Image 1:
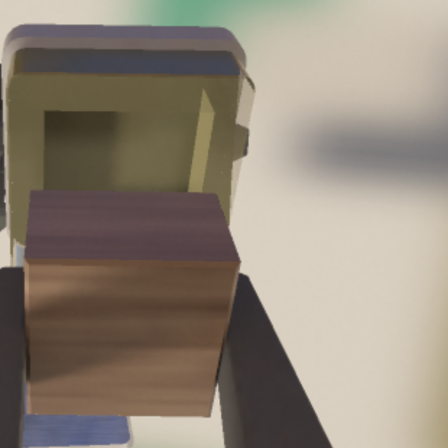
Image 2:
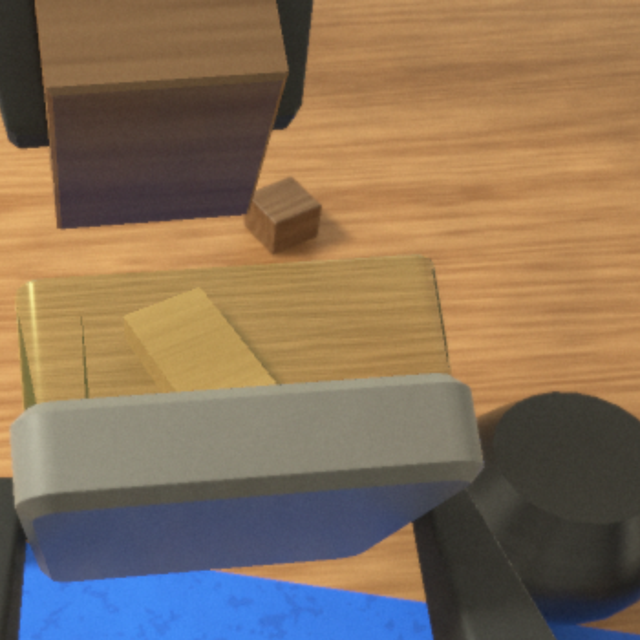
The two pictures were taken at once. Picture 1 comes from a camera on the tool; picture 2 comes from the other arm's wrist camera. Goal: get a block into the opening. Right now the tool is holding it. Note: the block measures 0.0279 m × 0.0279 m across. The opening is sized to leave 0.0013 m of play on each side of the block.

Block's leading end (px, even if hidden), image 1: (117, 267)
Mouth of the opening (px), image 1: (123, 188)
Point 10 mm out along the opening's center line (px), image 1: (127, 215)
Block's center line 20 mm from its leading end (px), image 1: (125, 344)
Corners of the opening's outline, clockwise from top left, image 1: (43, 110), (214, 112), (191, 255), (43, 253)
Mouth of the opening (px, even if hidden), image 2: (205, 351)
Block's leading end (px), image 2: (160, 162)
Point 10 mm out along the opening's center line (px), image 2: (197, 277)
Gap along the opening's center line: 26.1 mm
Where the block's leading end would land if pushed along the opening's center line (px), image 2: (181, 352)
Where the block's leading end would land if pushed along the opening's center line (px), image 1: (107, 189)
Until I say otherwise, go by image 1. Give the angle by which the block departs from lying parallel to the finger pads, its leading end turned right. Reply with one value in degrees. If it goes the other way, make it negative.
0
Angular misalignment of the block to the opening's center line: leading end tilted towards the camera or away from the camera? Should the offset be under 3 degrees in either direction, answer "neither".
neither
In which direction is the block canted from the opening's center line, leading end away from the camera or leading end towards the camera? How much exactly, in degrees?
Away, 2 degrees
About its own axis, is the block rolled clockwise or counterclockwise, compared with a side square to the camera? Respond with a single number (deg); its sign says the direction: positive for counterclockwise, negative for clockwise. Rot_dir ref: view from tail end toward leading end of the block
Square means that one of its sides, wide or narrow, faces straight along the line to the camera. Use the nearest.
-8
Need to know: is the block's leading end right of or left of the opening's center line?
Left
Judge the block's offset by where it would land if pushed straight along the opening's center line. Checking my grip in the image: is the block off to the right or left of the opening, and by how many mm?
Left, 3.1 mm
